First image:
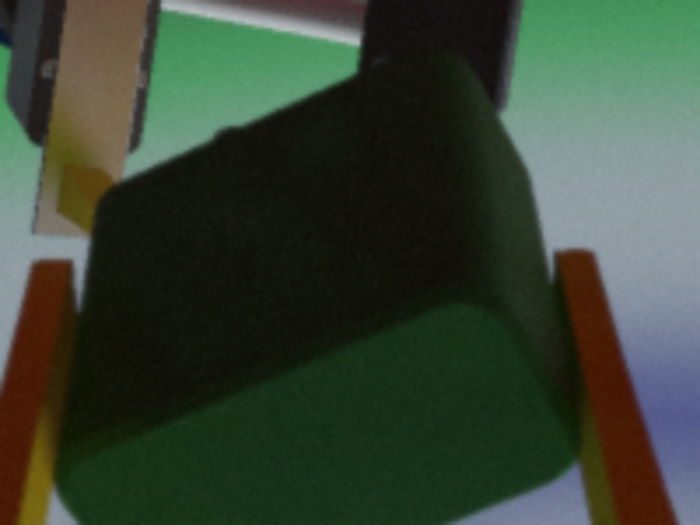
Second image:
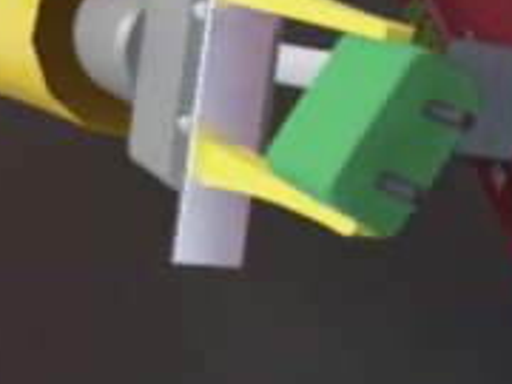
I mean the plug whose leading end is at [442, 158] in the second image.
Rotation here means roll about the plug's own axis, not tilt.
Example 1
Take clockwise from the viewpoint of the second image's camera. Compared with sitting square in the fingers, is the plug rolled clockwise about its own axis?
Yes
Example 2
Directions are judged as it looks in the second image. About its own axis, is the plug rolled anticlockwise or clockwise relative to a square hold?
Clockwise
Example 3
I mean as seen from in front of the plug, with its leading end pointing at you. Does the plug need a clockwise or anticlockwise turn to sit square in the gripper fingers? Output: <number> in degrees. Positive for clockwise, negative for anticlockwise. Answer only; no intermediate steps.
-26.8
